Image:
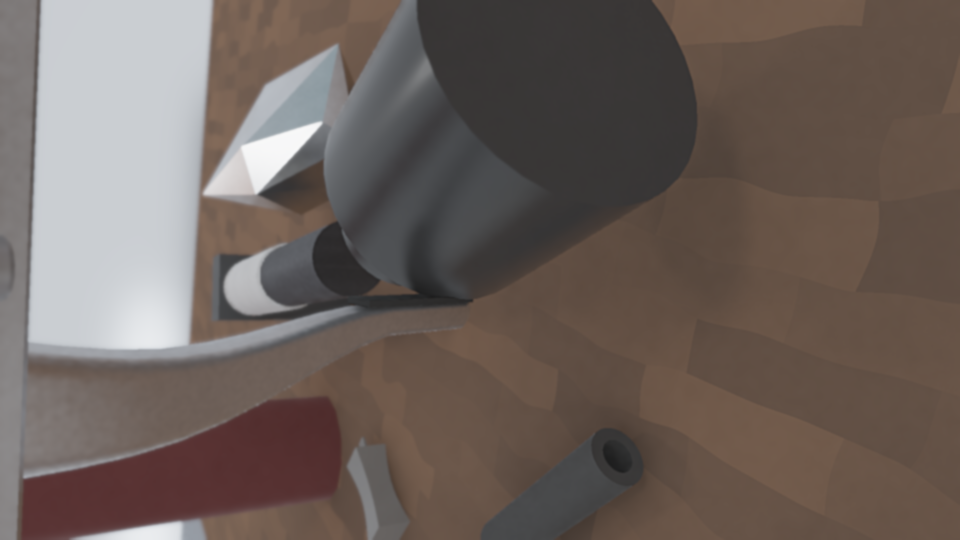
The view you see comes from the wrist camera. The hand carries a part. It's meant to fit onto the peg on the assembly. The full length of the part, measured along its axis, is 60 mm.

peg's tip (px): (350, 257)
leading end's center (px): (401, 227)
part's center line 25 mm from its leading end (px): (454, 172)
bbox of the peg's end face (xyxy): [312, 219, 386, 296]
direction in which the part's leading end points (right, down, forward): [-0.46, 0.32, 0.83]
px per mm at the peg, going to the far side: 3.9
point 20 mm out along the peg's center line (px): (382, 248)
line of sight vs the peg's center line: 21°
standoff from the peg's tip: 33 mm
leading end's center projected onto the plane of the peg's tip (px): (344, 247)
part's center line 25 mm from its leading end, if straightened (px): (463, 205)
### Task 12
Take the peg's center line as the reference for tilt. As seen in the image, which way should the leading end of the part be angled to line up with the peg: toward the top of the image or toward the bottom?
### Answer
top
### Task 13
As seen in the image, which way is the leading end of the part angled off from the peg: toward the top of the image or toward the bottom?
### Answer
bottom
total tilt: 14°
